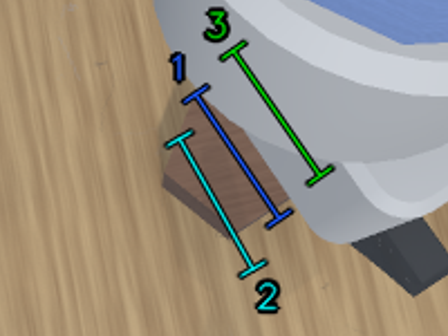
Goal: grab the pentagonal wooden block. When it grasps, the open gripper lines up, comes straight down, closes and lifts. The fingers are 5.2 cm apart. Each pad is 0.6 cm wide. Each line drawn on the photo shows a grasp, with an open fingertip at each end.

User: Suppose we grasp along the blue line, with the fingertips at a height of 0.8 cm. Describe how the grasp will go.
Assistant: It's held firmly, and lifts cleanly.
